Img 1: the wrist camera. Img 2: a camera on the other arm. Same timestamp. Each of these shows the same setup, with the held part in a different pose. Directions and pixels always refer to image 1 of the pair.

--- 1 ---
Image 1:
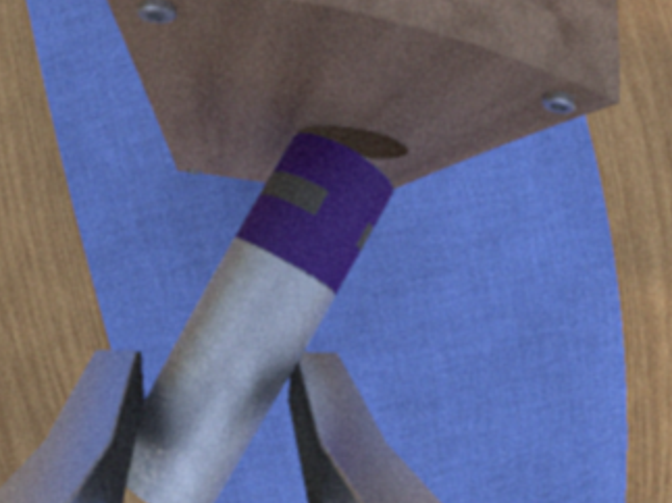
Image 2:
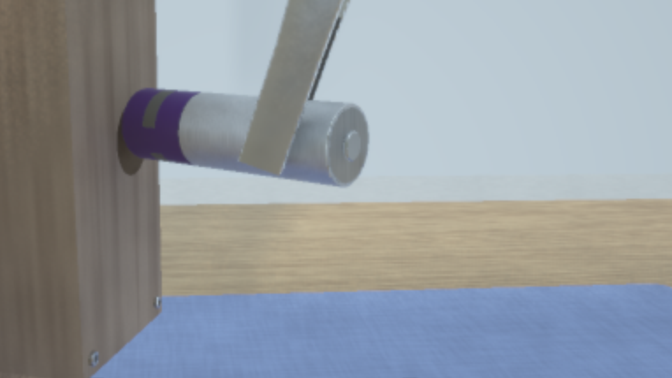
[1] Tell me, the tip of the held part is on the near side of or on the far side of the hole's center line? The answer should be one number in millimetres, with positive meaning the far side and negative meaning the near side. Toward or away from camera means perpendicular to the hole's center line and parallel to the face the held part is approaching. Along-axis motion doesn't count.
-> -5.6
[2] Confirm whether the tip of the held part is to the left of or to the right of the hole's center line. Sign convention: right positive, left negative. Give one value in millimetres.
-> -0.9

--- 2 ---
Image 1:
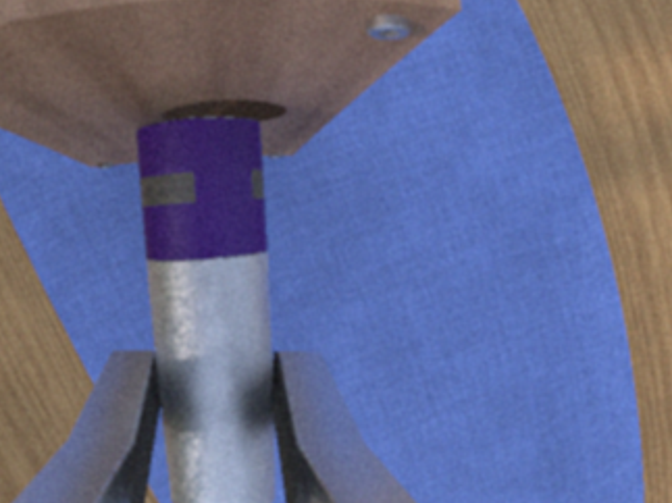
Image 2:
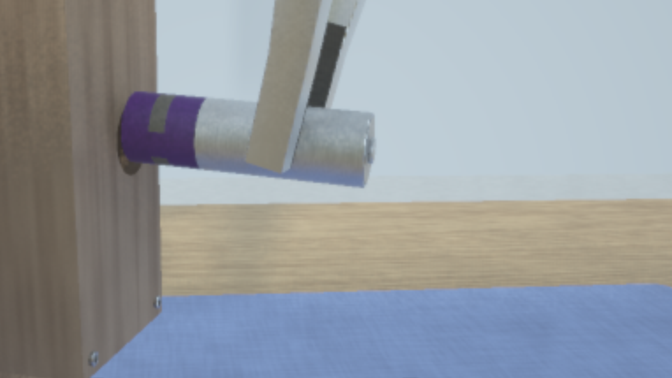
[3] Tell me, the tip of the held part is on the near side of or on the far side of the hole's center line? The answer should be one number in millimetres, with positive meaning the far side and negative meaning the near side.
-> -4.6
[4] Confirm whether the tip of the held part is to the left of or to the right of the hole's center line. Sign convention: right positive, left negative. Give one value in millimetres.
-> -4.6

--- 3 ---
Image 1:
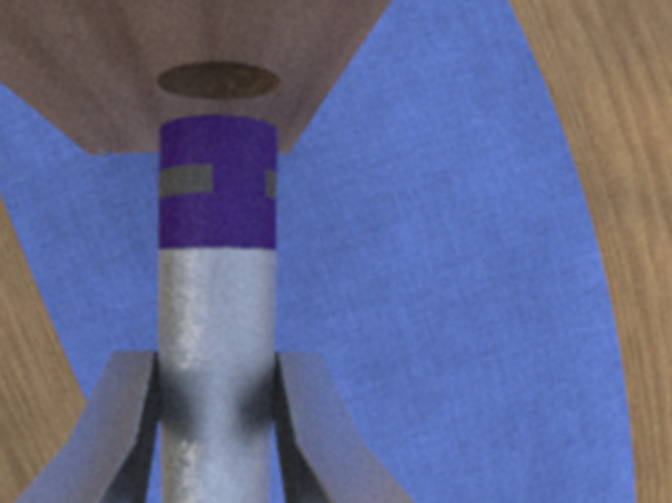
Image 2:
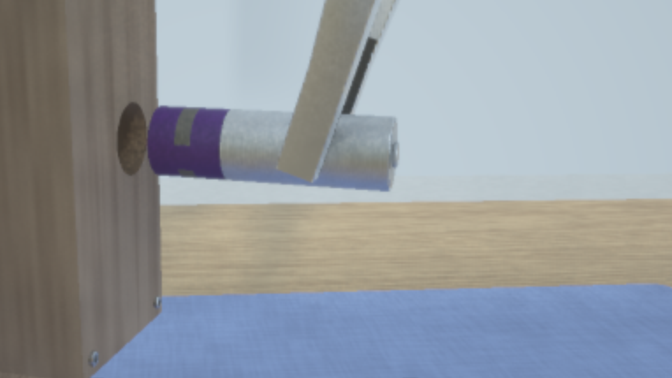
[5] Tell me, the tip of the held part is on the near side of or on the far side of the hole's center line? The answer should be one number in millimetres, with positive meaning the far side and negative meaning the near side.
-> 0.0
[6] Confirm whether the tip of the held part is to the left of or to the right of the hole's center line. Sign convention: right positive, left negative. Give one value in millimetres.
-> 0.0

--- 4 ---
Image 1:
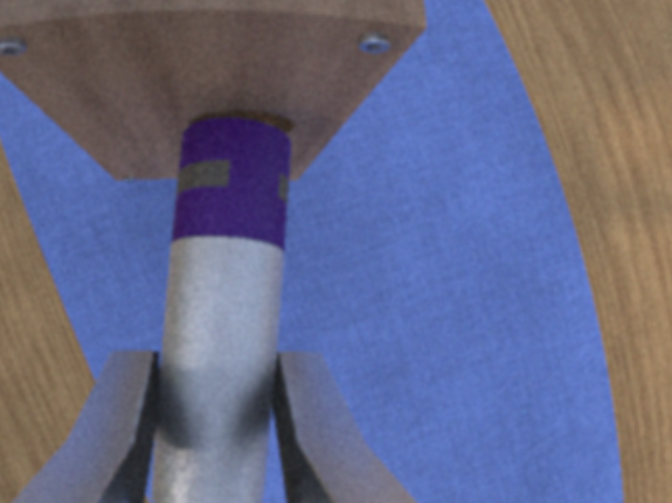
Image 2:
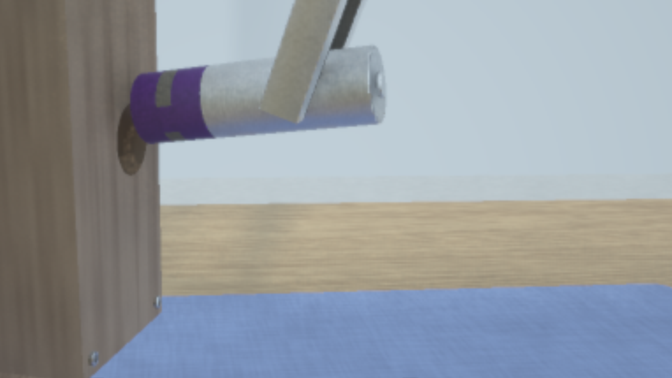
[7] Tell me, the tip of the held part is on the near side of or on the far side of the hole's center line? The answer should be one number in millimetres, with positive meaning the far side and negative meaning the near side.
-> -9.6
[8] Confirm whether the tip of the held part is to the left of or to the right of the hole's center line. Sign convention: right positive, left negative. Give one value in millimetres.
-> -0.9

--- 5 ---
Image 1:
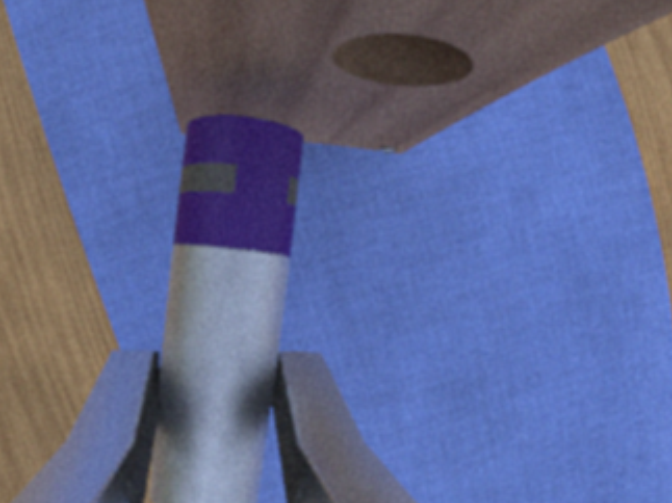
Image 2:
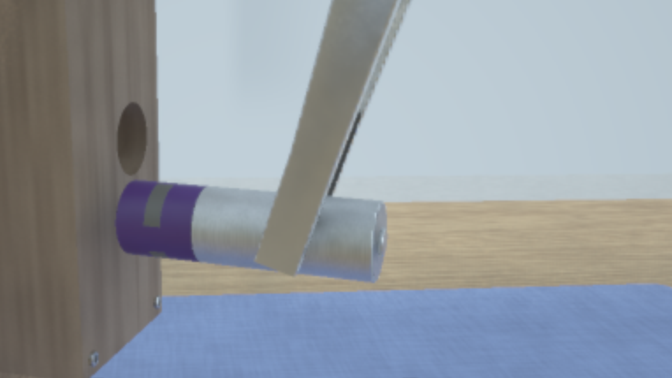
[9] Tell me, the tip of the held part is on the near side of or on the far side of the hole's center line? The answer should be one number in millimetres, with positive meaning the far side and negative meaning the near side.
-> 13.9
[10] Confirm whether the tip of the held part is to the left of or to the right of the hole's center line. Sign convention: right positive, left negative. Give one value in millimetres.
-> -25.7

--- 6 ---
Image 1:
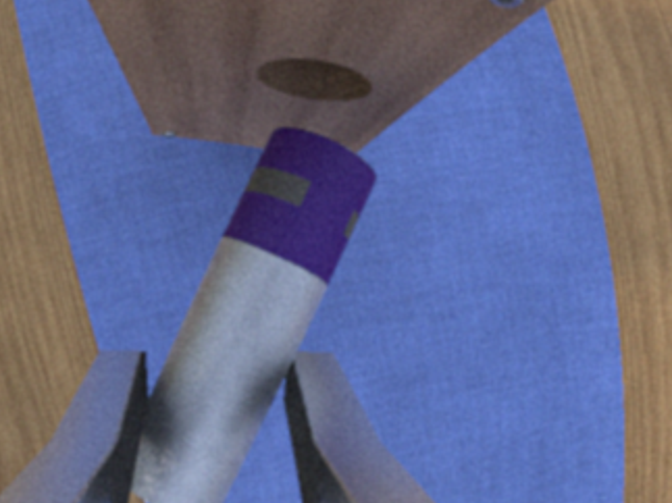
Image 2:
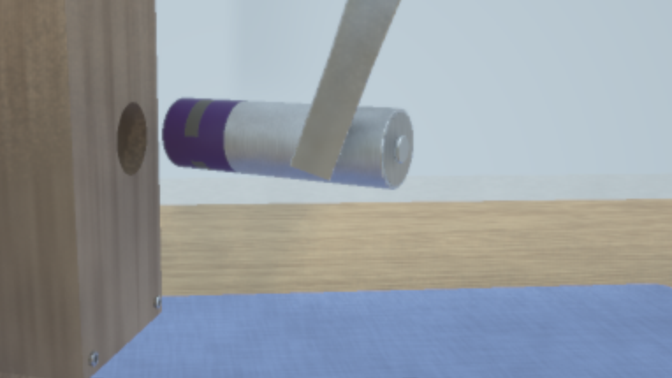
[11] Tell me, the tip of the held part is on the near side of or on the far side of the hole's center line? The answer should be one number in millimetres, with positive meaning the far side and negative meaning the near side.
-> -1.8
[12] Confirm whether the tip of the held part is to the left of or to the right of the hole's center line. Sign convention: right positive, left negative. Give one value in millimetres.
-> 3.6
